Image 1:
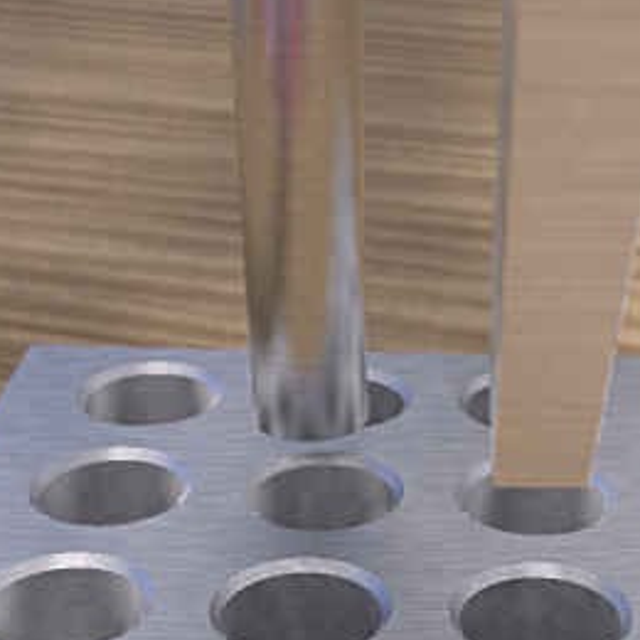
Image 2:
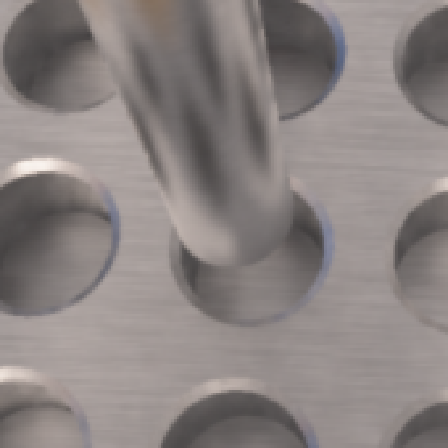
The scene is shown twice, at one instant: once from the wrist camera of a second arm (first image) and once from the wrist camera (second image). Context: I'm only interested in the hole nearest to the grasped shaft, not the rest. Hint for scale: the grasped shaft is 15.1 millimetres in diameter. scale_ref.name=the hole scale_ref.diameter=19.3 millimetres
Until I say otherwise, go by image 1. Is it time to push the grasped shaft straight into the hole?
Yes. It's lined up and straight, so slide it straight in.
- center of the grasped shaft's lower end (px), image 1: (310, 415)
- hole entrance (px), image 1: (322, 489)
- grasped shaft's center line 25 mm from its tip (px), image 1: (303, 233)
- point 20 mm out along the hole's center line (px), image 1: (317, 352)
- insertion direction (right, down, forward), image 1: [-0.01, 0.85, 0.53]
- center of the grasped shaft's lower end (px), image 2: (234, 209)
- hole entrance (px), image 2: (251, 244)
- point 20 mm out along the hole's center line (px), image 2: (237, 194)
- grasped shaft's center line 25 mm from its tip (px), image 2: (212, 135)
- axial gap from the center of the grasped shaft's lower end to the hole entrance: 10.3 mm
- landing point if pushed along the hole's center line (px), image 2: (241, 235)
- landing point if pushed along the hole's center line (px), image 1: (313, 484)
